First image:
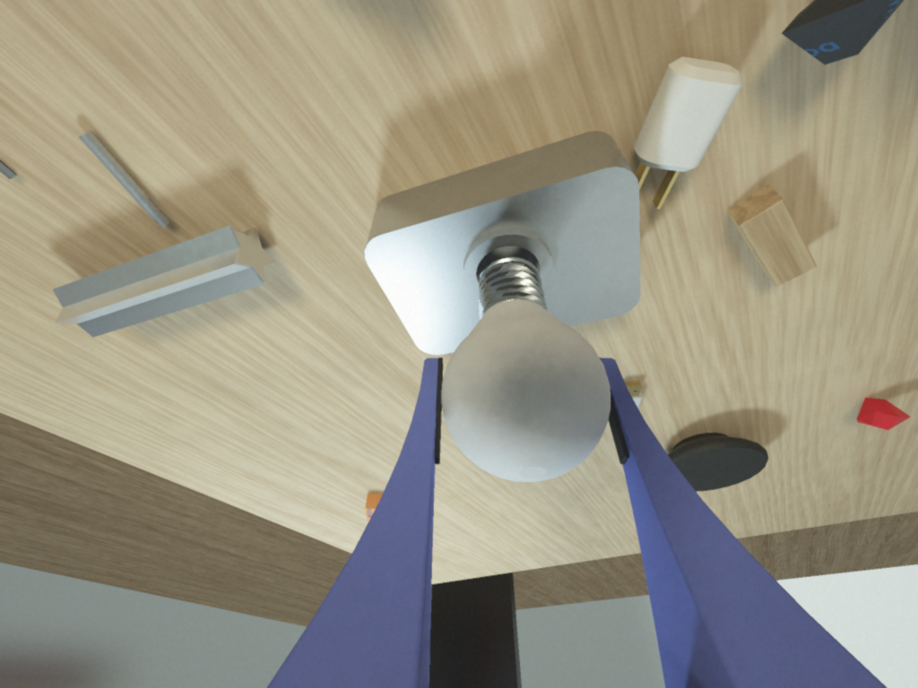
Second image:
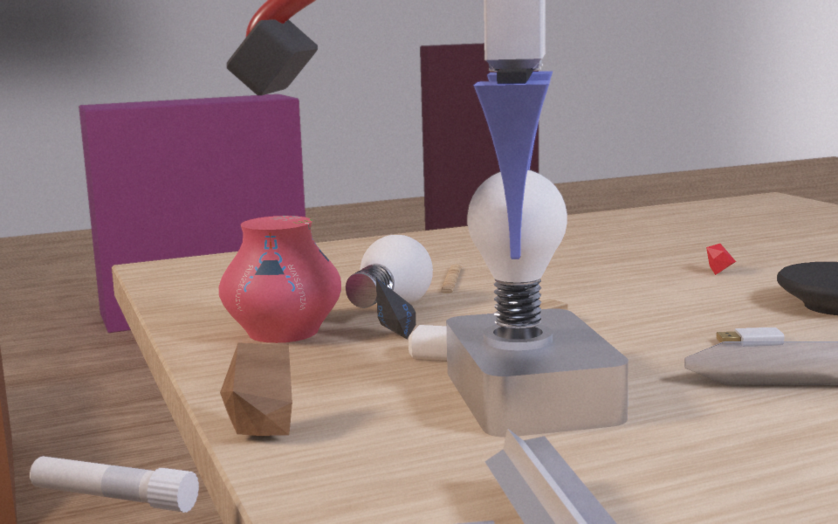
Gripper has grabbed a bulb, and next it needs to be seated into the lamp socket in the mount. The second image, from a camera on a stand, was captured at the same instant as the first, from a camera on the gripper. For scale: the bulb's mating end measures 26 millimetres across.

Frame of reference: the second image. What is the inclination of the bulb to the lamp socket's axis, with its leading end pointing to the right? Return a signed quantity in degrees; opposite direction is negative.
0
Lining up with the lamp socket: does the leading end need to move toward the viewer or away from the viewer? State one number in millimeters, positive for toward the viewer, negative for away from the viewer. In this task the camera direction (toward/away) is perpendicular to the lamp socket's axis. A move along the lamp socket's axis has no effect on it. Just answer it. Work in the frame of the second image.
0.0
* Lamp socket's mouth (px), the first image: (508, 273)
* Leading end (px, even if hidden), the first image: (509, 281)
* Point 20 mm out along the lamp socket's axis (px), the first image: (512, 305)
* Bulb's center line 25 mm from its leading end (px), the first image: (514, 323)
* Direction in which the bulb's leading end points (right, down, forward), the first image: [0.00, -0.74, 0.67]
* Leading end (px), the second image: (517, 322)
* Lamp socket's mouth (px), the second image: (517, 331)
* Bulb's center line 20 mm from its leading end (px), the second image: (517, 287)
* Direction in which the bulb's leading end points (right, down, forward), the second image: [0.03, 0.97, 0.23]
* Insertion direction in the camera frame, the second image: [0.03, 0.97, 0.23]
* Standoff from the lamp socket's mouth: 5.3 mm
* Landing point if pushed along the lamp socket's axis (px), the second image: (517, 331)
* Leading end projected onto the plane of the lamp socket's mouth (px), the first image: (508, 273)
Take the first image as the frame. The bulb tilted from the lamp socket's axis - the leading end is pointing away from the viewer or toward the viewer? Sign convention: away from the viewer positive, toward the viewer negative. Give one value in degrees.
0
